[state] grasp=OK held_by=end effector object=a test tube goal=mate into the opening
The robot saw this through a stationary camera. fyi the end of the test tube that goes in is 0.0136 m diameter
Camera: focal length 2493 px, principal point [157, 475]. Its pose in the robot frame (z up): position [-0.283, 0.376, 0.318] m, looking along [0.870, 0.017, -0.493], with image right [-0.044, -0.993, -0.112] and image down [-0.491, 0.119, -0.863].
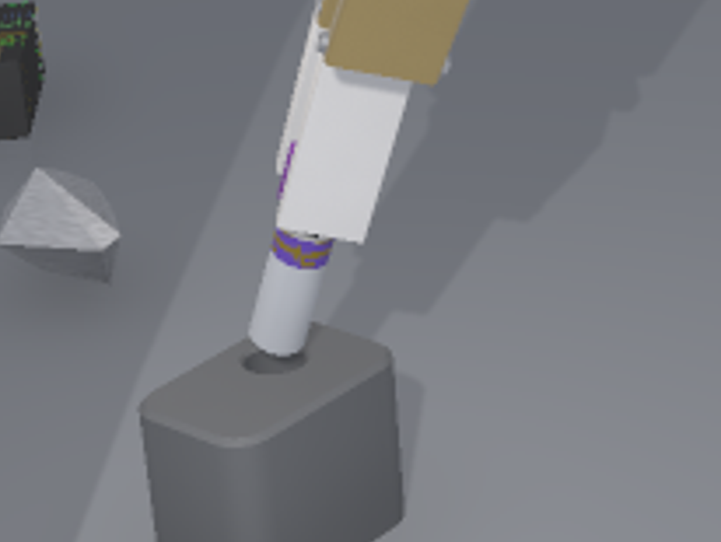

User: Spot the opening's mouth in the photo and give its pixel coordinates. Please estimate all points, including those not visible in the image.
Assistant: [274, 358]
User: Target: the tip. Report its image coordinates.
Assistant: [275, 340]
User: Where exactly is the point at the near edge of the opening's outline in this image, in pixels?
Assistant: [276, 372]
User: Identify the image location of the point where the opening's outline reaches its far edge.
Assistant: [273, 343]
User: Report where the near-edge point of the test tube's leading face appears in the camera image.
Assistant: [275, 355]
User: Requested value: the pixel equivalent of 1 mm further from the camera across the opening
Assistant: 1.9
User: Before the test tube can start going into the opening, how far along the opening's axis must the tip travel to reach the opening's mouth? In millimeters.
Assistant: 5 mm
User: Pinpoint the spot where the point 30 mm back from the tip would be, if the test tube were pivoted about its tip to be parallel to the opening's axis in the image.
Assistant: [264, 225]
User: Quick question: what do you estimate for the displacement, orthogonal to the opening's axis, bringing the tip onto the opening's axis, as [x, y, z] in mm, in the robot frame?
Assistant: [0.2, 0.6, 0.0]
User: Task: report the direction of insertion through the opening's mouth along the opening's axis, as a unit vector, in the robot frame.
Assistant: [0.00, 0.00, -1.00]
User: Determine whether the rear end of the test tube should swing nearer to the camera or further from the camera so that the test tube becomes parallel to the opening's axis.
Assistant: further
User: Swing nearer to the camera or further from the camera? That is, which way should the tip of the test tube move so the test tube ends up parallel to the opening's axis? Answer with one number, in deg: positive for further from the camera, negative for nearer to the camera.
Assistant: -11
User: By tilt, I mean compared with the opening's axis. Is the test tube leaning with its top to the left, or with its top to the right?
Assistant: Top to the right
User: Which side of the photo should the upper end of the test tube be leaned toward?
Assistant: The left.
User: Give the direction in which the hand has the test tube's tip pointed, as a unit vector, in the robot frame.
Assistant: [0.19, 0.28, -0.94]
